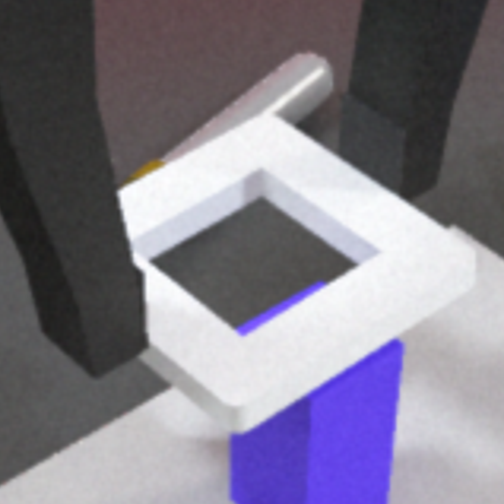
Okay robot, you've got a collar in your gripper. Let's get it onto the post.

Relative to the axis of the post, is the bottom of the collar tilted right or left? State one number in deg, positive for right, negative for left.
1

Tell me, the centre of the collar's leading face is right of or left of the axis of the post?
left

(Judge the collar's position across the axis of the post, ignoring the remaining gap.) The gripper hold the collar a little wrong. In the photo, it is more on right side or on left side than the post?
Left side

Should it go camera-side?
Yes.

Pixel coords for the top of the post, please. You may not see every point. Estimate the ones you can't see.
(316, 338)

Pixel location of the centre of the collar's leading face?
(253, 276)

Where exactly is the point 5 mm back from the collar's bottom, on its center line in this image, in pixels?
(252, 253)

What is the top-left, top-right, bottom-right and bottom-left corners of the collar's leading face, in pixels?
(32, 269), (268, 140), (479, 284), (235, 439)

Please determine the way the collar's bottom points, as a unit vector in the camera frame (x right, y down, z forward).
[0.04, 0.66, 0.75]

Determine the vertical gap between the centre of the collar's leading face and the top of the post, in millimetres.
2 mm

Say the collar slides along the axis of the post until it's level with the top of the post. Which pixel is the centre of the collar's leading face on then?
(253, 285)

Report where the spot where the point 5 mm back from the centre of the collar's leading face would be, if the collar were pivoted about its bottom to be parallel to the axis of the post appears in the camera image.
(253, 253)

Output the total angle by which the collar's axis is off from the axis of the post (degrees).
1°
